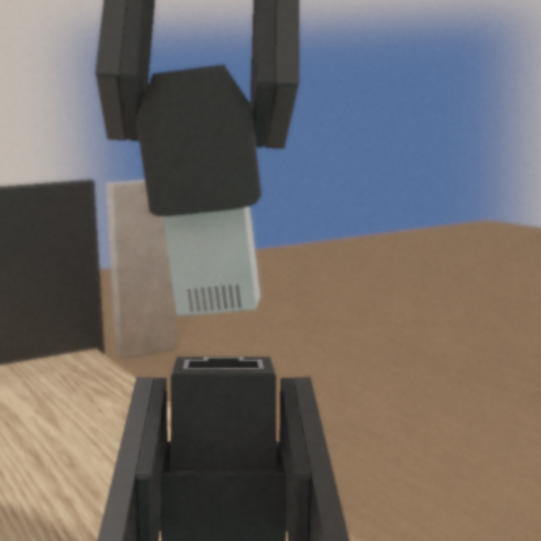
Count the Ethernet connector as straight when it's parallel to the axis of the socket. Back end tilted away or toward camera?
toward
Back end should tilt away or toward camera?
away
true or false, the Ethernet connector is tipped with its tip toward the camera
false
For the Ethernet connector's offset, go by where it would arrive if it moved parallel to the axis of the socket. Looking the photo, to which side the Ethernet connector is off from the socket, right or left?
Left
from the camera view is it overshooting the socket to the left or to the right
to the left
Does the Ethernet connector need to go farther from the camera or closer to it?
Farther from the camera, by 22.8 mm.
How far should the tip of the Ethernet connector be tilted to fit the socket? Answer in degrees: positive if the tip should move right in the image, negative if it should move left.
-7°
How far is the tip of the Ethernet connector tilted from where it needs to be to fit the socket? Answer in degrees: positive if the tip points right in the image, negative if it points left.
+7°
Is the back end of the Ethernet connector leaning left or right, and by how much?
Left, 7°
